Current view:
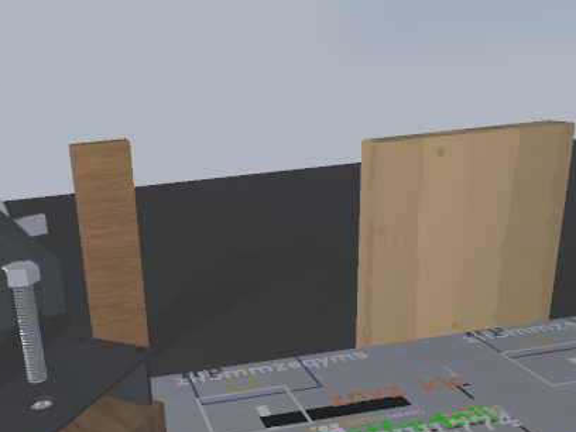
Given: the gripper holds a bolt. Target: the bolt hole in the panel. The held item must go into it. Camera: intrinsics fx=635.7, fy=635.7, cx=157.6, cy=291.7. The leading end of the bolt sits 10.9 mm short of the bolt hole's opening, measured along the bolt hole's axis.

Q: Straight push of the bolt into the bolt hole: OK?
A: Yes. It's lined up and straight, so push it straight in.
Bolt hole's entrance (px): (41,402)
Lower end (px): (37,378)
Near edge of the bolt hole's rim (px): (42,407)
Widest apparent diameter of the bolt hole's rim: 22 px
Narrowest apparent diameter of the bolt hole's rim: 10 px
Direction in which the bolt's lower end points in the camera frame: [0.08, 0.94, 0.34]
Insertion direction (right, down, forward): [0.08, 0.94, 0.34]
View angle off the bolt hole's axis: 62°
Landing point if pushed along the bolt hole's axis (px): (41,402)
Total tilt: 0°
